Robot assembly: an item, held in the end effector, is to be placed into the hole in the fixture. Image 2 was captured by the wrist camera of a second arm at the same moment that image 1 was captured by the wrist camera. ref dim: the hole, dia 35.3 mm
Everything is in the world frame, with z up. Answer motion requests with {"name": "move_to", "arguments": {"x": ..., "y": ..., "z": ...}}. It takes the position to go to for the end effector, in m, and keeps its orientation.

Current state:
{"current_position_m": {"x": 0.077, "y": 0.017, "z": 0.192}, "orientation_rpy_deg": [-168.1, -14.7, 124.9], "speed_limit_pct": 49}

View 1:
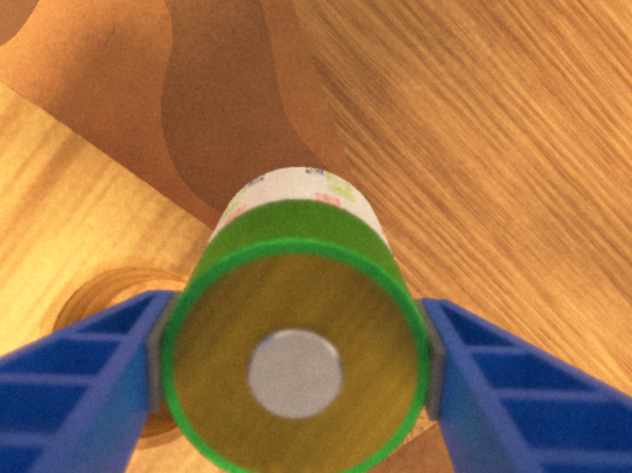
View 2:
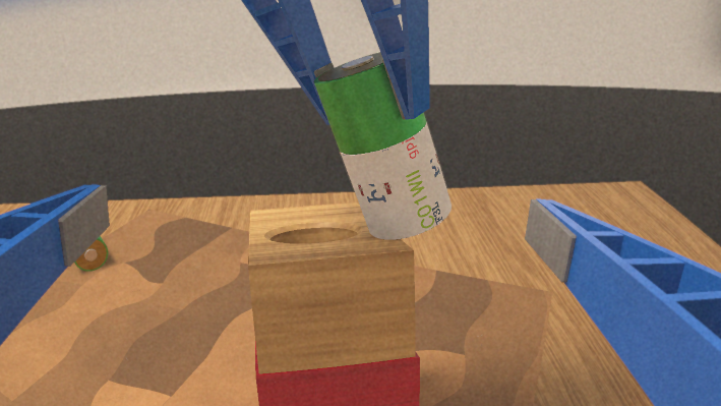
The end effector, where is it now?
{"x": 0.077, "y": 0.017, "z": 0.192}
